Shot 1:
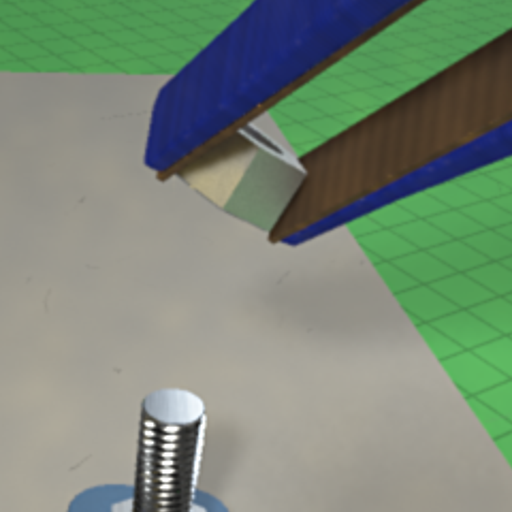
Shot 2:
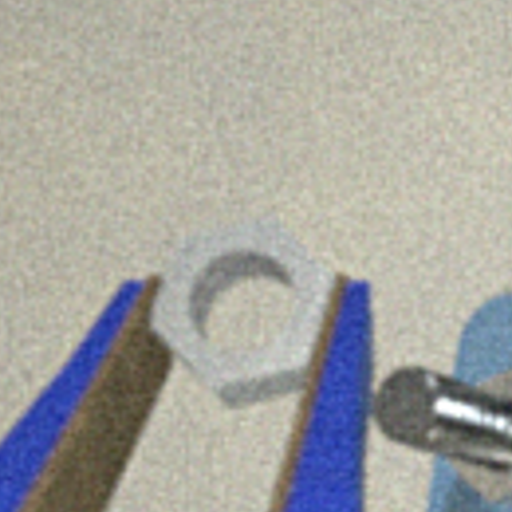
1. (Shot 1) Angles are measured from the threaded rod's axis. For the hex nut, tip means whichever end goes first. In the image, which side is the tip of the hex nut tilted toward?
Left
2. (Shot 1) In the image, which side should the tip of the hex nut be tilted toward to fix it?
Right
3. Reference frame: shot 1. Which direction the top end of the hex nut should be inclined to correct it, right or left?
It should be inclined to the left.
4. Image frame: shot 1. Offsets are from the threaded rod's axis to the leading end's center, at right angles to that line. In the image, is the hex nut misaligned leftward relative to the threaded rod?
No
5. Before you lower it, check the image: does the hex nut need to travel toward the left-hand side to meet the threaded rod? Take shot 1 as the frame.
Yes
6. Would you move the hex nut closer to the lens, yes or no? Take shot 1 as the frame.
Yes
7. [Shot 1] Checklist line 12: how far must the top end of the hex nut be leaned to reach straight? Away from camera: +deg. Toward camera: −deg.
-13°
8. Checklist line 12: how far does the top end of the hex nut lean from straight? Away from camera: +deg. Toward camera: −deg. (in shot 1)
13°
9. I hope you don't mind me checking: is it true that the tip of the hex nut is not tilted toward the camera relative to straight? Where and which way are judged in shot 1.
No
